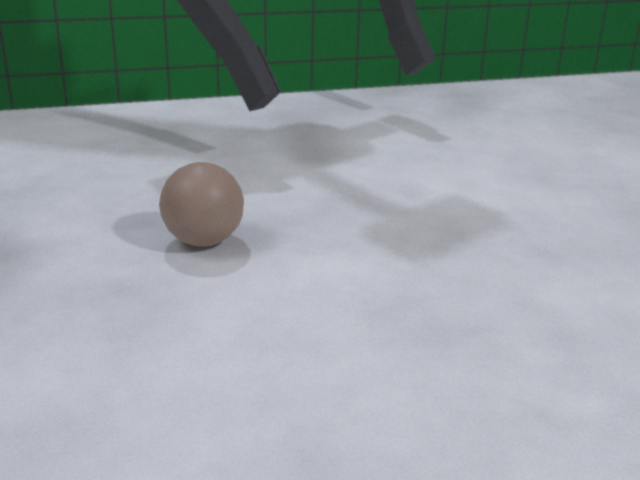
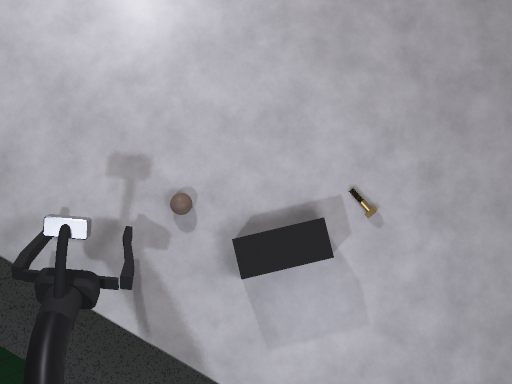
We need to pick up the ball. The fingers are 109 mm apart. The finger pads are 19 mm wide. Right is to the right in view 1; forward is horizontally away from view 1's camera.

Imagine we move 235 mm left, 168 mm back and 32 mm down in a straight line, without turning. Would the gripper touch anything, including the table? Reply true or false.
true
